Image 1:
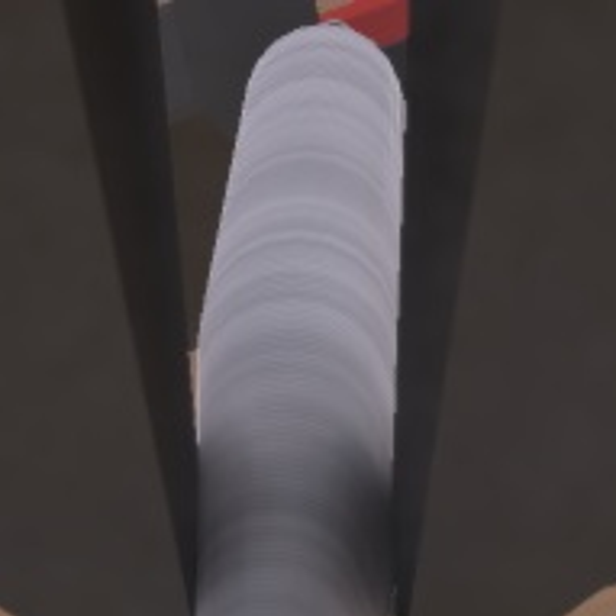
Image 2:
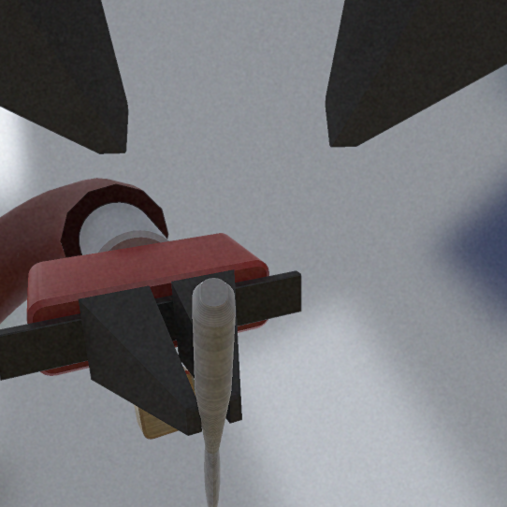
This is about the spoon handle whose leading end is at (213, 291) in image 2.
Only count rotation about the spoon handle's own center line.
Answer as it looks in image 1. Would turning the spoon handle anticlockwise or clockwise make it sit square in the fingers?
clockwise
